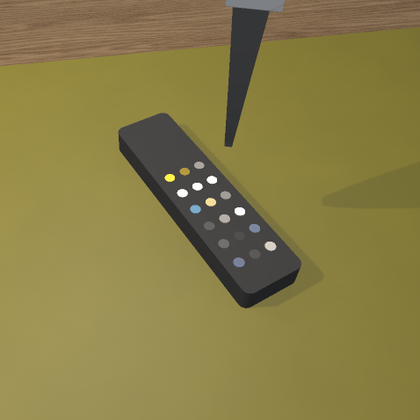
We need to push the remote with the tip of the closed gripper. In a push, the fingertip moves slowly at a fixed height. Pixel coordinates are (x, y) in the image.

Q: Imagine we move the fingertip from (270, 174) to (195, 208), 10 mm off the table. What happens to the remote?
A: It slides, and turns clockwise by about 20° (seen from above).
